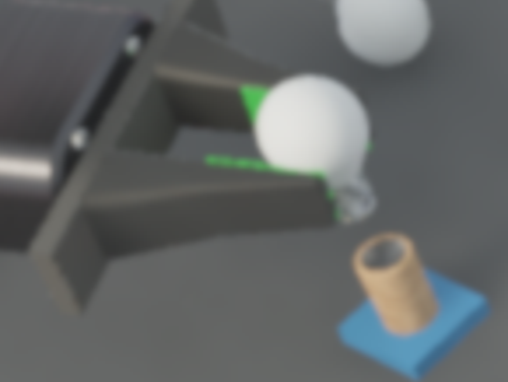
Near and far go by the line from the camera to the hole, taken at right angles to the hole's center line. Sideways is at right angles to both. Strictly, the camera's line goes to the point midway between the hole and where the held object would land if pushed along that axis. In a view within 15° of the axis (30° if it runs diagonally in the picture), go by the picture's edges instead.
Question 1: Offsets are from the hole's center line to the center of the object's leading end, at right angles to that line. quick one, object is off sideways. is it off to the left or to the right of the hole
to the left
